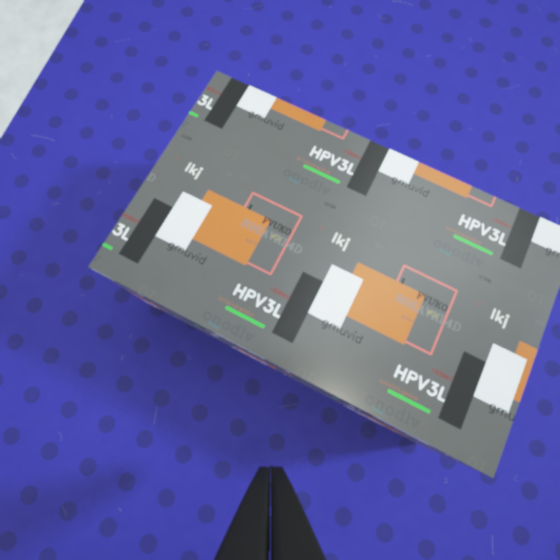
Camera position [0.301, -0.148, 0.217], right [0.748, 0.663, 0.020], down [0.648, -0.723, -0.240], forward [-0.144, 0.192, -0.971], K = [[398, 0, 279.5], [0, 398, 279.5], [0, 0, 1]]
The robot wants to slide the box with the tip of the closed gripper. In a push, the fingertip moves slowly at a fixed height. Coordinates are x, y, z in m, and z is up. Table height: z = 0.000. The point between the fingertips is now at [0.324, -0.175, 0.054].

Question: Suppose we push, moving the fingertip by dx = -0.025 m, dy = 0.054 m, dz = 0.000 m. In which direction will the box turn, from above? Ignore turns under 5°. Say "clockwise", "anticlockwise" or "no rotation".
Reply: no rotation
